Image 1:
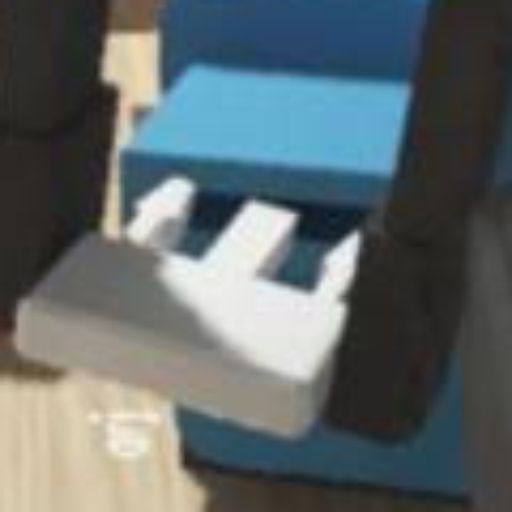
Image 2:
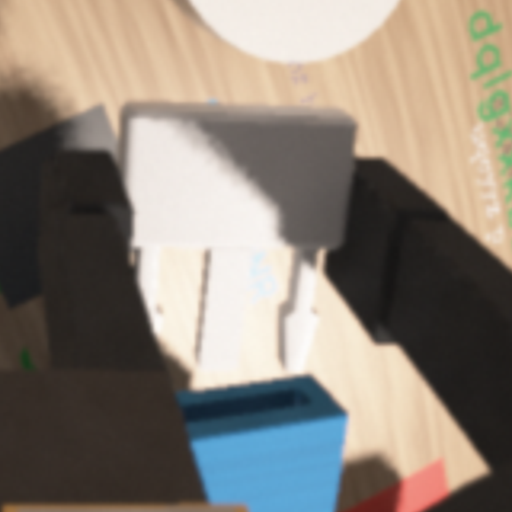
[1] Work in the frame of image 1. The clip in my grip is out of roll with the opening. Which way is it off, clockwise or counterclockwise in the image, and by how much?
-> Clockwise, by 10°.
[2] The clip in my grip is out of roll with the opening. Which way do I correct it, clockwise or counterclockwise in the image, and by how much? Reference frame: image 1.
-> Counterclockwise, by 10°.
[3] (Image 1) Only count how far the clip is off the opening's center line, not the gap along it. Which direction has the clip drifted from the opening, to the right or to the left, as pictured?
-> It has drifted to the right.
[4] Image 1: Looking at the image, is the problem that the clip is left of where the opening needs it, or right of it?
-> It's right of it.
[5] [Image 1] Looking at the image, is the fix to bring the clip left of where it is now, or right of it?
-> The fix is to bring it left.
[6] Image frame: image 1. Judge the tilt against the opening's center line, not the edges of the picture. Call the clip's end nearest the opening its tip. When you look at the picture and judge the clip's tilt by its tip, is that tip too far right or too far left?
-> The tip is too far right.
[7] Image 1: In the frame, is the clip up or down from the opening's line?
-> It's up from the line in the frame.
